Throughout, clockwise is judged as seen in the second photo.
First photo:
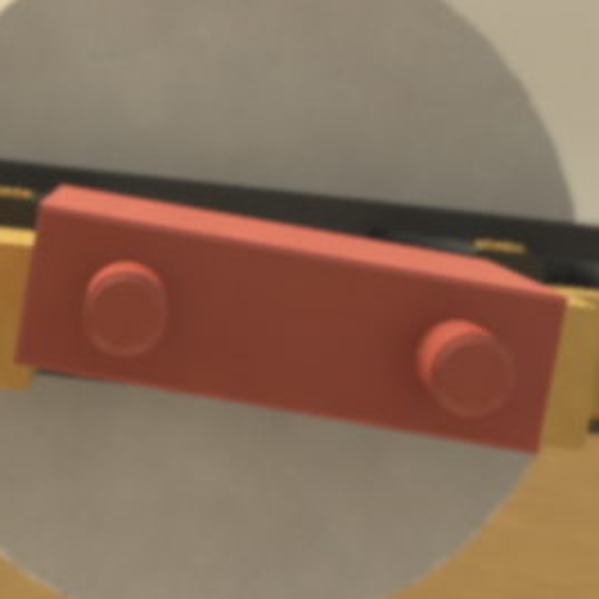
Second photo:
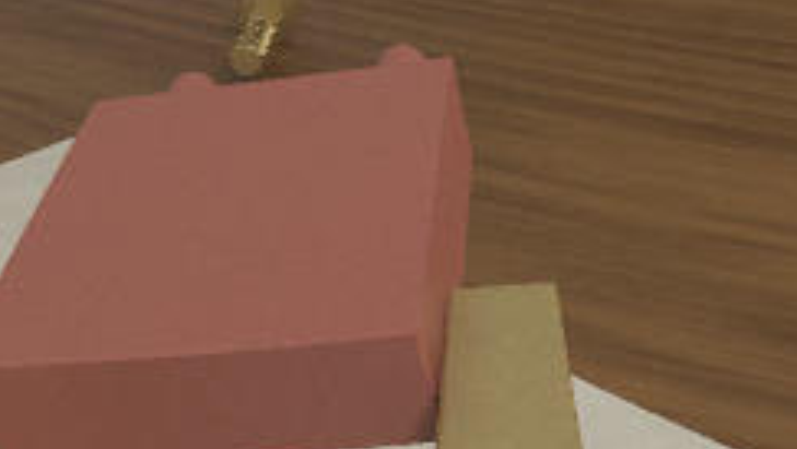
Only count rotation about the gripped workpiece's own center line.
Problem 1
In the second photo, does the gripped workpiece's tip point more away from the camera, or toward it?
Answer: away
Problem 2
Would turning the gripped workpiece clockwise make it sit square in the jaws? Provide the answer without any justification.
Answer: yes
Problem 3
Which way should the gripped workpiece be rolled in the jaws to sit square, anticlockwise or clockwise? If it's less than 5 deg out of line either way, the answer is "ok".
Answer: ok
